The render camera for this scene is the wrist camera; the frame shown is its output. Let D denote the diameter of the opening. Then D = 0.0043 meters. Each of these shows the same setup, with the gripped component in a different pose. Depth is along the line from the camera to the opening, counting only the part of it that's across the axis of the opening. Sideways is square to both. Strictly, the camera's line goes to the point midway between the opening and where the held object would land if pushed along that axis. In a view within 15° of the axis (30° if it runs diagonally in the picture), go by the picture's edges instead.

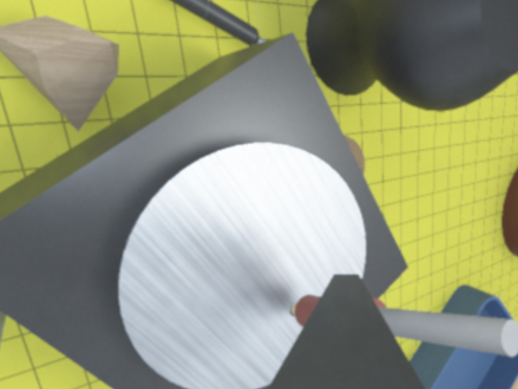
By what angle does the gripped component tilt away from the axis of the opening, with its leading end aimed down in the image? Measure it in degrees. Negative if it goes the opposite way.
14
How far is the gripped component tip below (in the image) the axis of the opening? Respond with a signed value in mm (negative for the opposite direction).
-0.3
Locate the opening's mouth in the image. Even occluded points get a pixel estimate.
[296, 310]
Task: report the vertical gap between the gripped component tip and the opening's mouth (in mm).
2.7

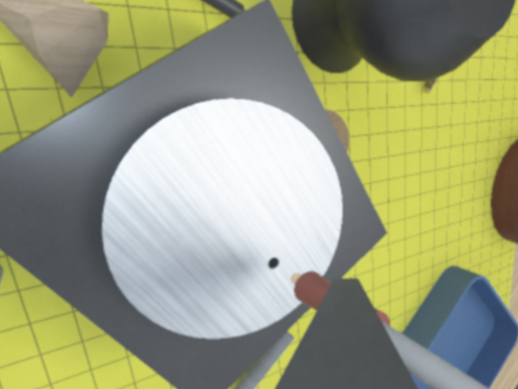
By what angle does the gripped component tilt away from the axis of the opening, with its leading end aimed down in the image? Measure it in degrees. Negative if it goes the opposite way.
0
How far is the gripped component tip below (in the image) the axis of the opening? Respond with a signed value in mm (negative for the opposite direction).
0.0
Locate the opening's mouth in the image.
[273, 263]
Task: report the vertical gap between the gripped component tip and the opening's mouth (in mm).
15.9

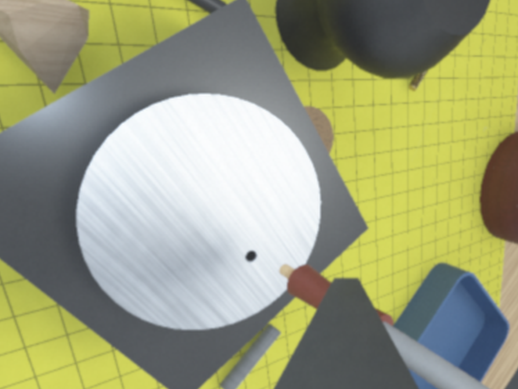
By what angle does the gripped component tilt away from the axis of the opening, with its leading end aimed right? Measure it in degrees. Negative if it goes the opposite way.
-9
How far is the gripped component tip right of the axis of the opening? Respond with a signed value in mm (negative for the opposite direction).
0.9
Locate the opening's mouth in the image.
[251, 256]
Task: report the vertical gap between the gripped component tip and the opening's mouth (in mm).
23.9

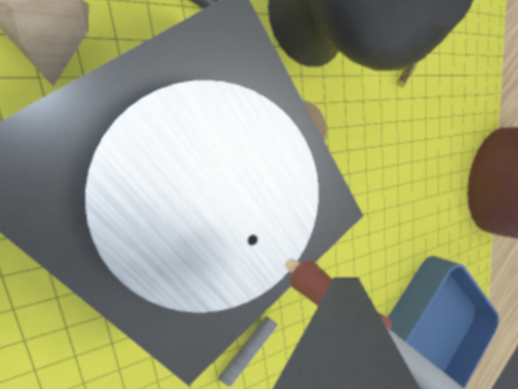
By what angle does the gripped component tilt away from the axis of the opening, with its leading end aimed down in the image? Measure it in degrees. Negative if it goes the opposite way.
-8
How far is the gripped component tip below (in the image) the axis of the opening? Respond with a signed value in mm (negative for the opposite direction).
1.1
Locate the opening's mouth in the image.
[252, 240]
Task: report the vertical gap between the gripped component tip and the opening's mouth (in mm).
28.5

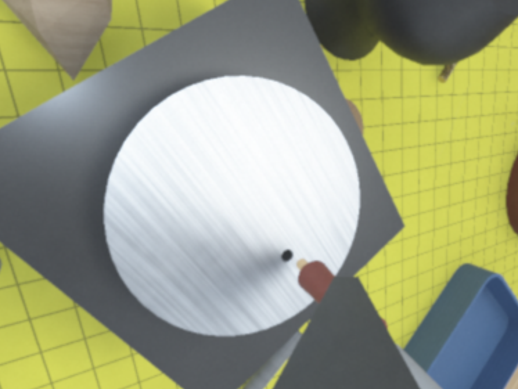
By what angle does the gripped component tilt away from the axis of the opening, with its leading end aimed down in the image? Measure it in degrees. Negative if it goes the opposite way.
-9
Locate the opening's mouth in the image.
[287, 255]
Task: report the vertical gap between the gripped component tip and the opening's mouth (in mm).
6.2

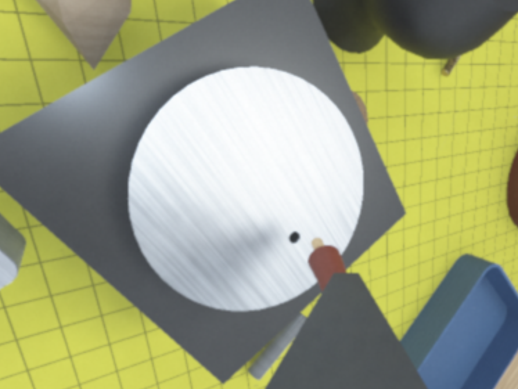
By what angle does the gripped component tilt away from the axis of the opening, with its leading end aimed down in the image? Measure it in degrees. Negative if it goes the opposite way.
-24
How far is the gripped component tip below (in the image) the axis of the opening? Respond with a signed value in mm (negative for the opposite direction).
-2.4
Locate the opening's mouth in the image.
[294, 237]
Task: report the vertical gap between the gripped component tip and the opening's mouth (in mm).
15.5

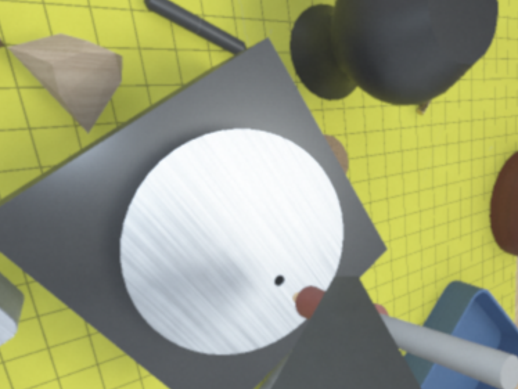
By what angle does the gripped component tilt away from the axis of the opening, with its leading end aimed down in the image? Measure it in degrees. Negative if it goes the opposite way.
6
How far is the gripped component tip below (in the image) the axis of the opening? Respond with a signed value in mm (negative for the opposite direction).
1.7
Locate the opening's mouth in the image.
[279, 280]
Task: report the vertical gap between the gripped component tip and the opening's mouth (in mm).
20.4
